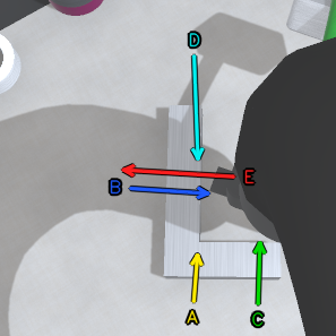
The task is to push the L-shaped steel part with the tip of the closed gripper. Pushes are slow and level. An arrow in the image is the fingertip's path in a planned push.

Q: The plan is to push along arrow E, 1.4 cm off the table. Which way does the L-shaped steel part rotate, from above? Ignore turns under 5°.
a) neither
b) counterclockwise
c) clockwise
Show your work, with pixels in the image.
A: The push goes from (233, 176) to (123, 169).
In the image, it goes mostly left.
The center of mass is at (201, 212).
The push's line passes above the center of mass.
Pushing left, above the center of mass, turns it counterclockwise.
Answer: b
